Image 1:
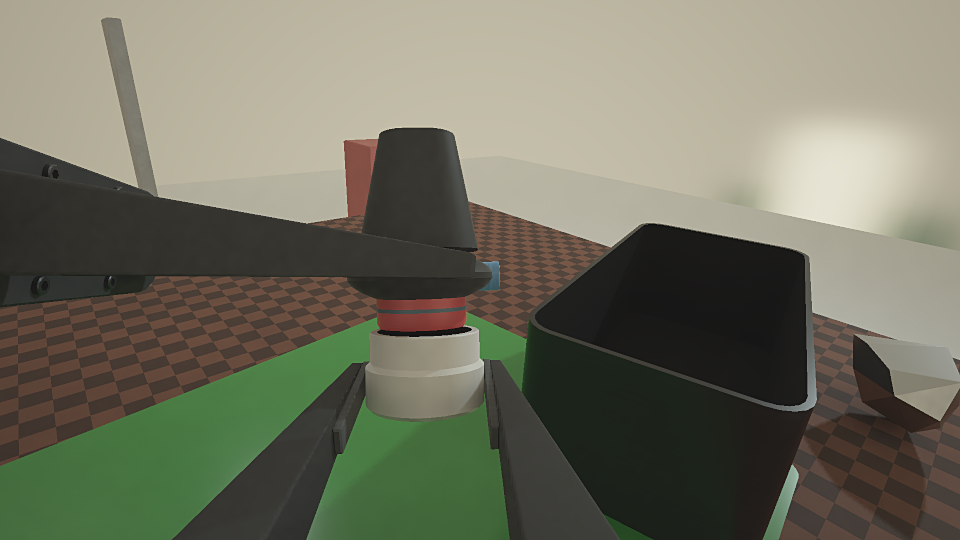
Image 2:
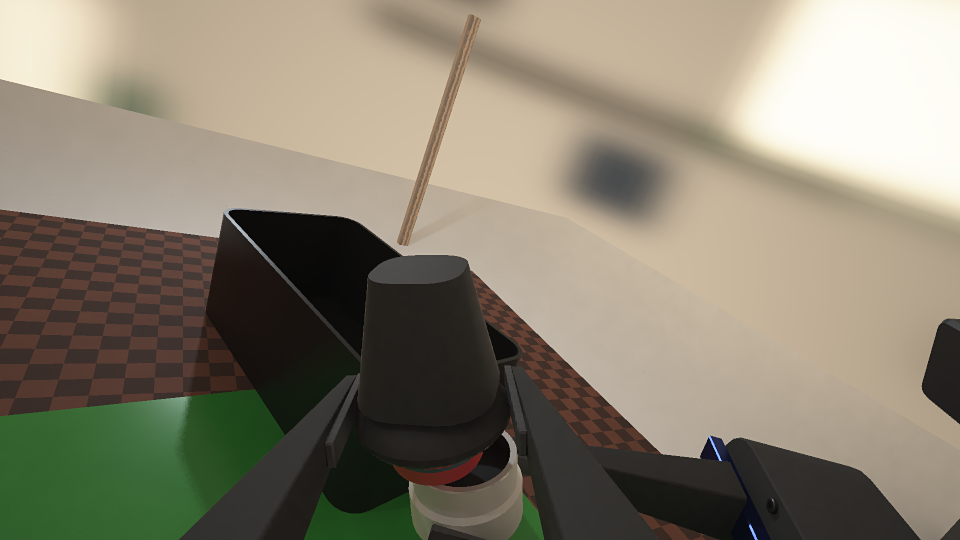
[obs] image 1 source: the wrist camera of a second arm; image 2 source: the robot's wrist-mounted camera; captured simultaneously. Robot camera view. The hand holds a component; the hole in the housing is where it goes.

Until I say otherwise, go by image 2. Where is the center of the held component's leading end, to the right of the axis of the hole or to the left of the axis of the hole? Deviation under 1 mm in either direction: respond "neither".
left

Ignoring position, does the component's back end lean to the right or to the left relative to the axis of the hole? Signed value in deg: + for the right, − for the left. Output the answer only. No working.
-1
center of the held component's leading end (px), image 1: [422, 326]
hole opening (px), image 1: [425, 330]
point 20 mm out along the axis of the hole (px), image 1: [424, 268]
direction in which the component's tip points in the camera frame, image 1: [0.02, 1.00, -0.01]
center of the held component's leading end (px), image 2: [437, 452]
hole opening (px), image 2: [463, 452]
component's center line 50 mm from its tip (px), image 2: [423, 312]
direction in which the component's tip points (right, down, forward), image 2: [0.05, 0.94, 0.32]
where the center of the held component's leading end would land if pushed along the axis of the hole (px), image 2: [438, 453]
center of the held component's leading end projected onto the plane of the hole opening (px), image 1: [422, 327]

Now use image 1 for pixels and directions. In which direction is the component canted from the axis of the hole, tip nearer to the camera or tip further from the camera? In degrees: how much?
nearer, 1°
